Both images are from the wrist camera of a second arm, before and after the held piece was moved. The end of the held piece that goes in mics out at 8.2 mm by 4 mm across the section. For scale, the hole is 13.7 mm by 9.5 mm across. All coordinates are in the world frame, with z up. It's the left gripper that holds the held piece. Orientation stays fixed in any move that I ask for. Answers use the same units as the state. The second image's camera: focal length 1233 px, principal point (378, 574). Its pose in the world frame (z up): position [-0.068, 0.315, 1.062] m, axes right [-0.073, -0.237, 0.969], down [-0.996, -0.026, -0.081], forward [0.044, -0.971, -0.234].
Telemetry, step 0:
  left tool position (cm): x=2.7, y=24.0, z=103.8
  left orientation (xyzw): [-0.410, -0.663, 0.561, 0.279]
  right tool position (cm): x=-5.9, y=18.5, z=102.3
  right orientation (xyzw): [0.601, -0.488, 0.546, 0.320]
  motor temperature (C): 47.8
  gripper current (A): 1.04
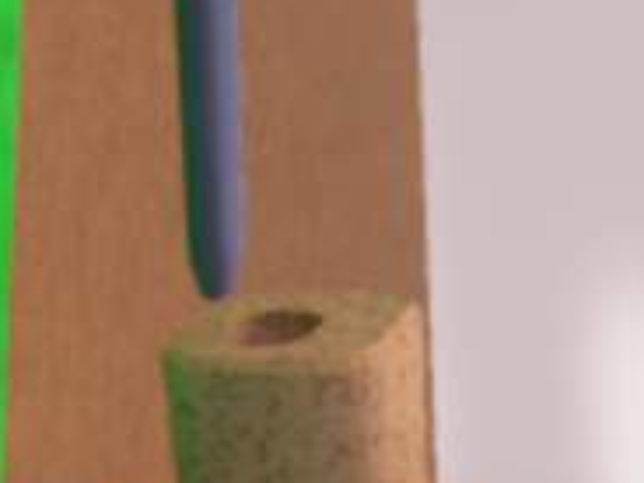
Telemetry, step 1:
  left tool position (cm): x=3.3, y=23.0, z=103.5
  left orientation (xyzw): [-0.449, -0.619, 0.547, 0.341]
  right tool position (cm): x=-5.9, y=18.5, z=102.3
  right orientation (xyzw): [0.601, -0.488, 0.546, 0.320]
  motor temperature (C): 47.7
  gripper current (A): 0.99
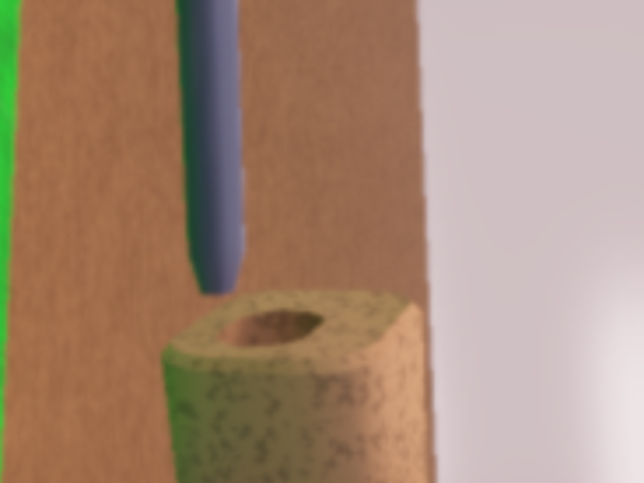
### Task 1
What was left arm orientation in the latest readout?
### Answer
[-0.449, -0.619, 0.547, 0.341]
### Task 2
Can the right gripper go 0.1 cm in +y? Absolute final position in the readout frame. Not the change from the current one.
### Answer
x=-5.9, y=18.6, z=102.3
